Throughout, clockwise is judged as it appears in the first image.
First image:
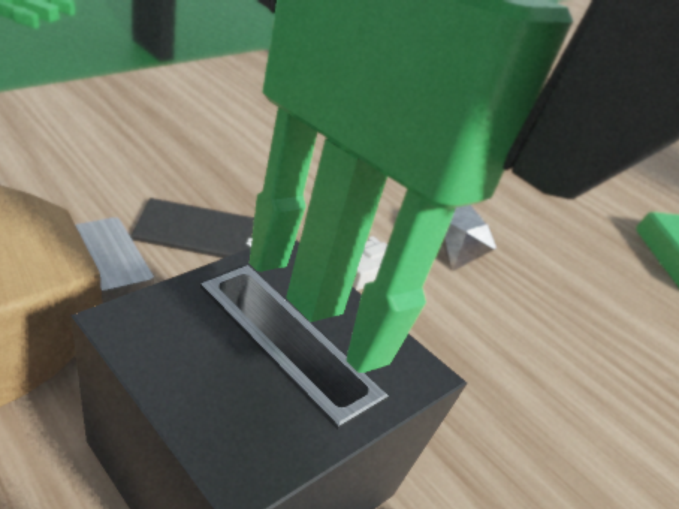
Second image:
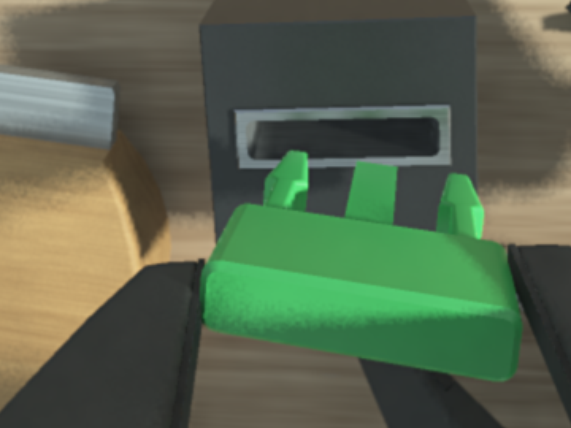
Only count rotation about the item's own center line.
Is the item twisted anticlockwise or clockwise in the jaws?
clockwise
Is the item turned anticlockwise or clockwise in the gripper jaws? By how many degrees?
8° clockwise
